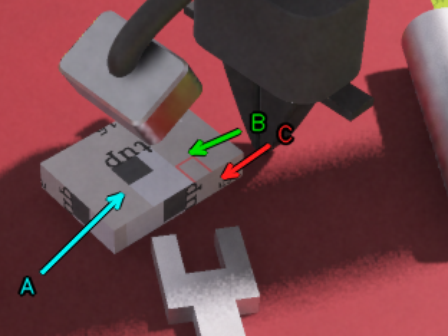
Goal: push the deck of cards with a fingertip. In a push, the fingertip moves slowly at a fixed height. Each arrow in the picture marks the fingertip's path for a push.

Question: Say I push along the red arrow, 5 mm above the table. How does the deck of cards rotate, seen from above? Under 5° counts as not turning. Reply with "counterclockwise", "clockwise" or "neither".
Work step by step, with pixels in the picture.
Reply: The push goes from [268, 146] to [224, 176].
In the picture, it goes mostly left.
The center of mass is at [142, 169]. Projected to the push's height, it's at [142, 175].
The push's line passes below the center of mass.
Pushing left, below the center of mass, turns it clockwise.
Answer: clockwise
